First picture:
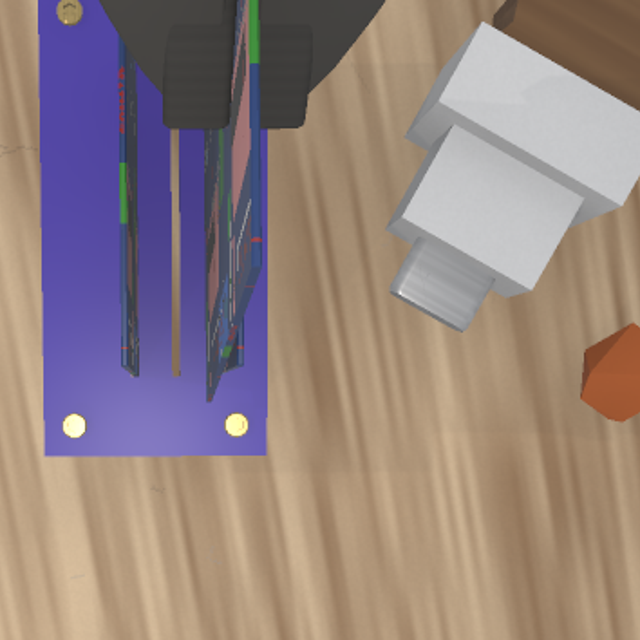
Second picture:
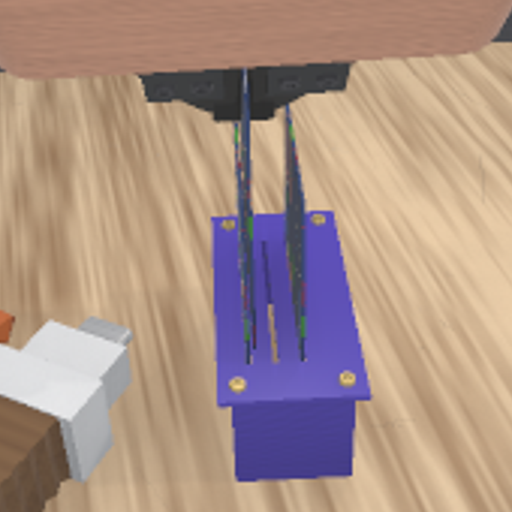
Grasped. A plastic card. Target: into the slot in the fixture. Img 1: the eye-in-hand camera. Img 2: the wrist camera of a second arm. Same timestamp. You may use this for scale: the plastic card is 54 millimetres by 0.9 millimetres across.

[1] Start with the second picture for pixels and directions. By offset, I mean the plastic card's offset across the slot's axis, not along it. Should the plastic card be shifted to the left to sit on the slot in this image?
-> No
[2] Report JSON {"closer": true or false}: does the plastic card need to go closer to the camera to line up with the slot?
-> {"closer": true}
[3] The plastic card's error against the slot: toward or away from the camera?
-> Away
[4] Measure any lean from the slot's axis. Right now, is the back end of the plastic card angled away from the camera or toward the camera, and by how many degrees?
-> Toward the camera, 8 degrees
